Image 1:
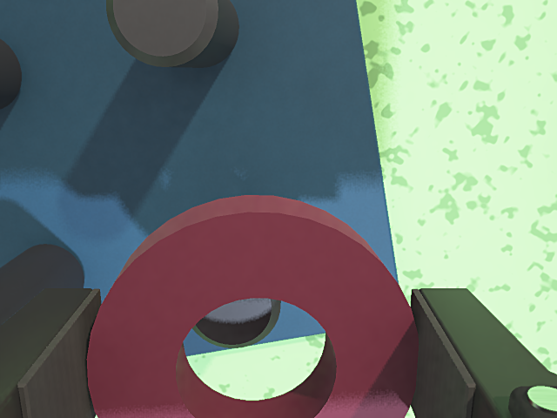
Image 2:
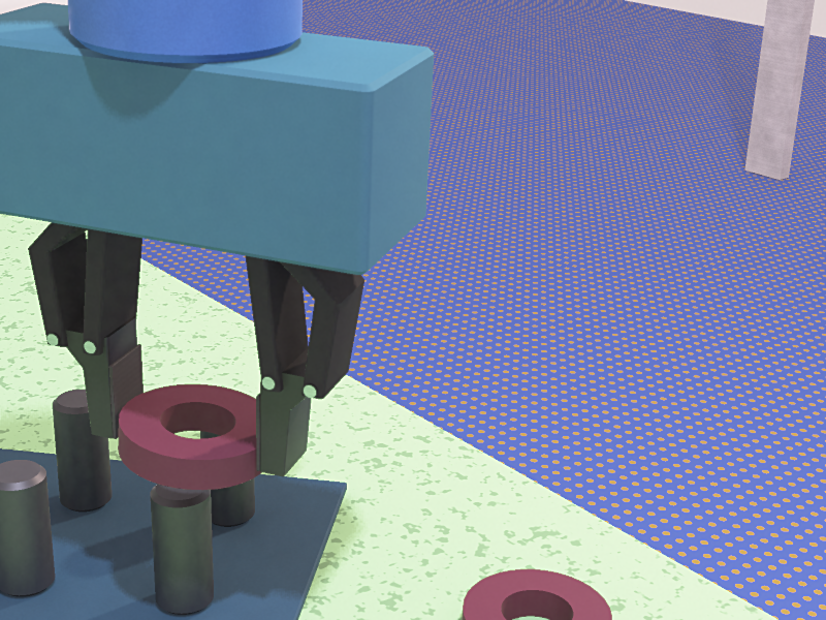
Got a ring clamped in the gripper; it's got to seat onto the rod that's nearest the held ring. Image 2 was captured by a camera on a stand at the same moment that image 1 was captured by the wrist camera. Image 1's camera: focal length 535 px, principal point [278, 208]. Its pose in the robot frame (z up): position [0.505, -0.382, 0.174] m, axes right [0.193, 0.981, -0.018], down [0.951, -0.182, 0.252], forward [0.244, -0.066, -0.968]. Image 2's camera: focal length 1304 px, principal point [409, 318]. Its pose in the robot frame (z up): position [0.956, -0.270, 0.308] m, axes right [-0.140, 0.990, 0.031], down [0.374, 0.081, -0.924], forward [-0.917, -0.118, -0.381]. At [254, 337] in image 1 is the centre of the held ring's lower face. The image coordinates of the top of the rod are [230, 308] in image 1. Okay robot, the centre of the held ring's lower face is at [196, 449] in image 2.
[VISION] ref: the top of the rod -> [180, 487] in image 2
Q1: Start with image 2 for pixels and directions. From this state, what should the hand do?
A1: Tilt the ring's rear end 5° left and 2° farther from the camera, pivoting on its leading end. Move the ring 6.3 mm left. Then guide it straight on.
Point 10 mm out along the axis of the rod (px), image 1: [225, 329]
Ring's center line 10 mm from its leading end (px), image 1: [256, 365]
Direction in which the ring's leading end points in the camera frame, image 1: [-0.07, -0.25, 0.97]
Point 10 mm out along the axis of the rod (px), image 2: [179, 463]
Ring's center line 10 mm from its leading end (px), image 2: [197, 425]
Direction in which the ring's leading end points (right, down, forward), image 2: [-0.12, 0.91, 0.40]
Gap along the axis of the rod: 16.4 mm
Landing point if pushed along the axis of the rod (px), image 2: [197, 488]
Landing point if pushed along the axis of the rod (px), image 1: [259, 301]
